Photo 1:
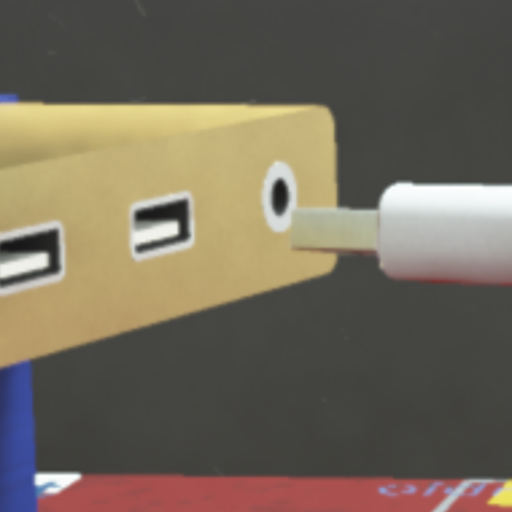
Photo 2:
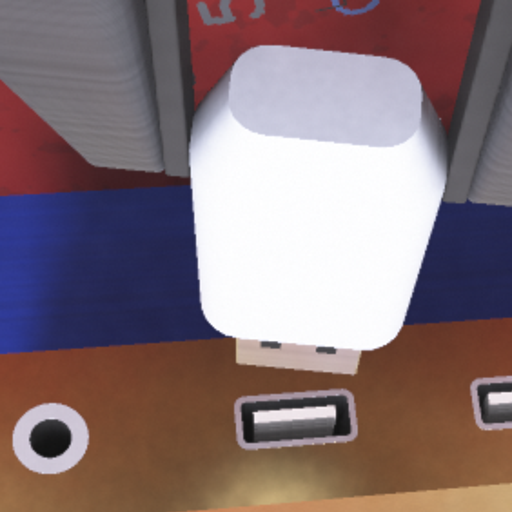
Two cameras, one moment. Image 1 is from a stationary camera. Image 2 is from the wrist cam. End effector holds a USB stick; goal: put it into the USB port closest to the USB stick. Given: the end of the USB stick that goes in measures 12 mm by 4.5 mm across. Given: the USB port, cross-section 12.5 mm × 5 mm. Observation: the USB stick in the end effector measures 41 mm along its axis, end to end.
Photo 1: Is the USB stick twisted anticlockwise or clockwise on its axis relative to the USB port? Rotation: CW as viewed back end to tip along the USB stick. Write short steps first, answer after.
Across its tip, its midline runs from (314, 251) to (316, 211)
Matched to the USB port, that would run from (315, 251) to (314, 211)
So it's rolled about 10° clockwise
Answer: clockwise

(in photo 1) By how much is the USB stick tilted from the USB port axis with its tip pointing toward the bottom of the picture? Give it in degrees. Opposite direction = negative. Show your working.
Tip at (315, 231)
20 mm back along its center line: (478, 236)
If it were straight, that would be at (478, 236)
The difference has a component of 0.0 px toward the top of the picture
At about 9.24 px/mm, that's 0.0 / 9.24 = 0.0 mm
Its back end leans asin(0.0 / 20) = 0° that way
Answer: 0

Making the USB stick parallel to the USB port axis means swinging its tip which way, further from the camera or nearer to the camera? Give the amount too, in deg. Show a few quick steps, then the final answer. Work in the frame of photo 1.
If it were straight, the USB stick would be seen about 62° from end-on
It's seen about 62° from end-on
Its back end leans 62 - 62 = 0°
Answer: 0°

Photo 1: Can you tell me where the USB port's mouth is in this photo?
(162, 225)

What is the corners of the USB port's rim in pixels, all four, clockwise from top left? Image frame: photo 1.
(132, 210), (188, 197), (190, 240), (134, 254)

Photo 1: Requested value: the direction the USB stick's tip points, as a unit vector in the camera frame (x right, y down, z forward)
[-0.87, -0.04, 0.49]

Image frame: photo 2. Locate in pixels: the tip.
(297, 349)

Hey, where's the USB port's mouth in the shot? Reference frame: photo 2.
(296, 419)

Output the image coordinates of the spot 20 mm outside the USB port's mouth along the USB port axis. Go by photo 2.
(304, 349)

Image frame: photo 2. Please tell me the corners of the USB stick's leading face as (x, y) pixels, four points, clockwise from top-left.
(240, 323), (358, 334), (356, 375), (235, 364)

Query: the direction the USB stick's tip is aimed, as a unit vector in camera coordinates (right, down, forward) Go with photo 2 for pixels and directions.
[-0.08, 0.29, 0.95]

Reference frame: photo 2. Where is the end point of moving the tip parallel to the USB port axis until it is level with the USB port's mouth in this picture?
(290, 417)

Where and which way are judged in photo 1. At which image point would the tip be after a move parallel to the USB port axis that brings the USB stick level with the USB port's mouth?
(165, 227)

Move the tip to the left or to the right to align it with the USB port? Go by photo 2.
right
